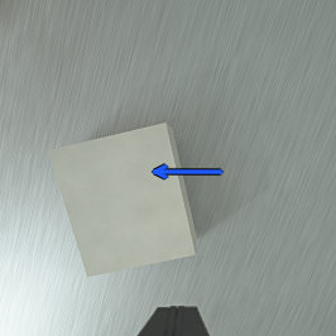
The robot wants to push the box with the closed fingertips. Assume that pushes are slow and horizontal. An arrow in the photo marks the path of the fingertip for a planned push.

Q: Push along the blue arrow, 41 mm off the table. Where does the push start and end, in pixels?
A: From (220, 171) to (155, 171)

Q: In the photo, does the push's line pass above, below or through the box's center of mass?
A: Above it

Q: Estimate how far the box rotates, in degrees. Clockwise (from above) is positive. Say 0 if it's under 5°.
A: -12
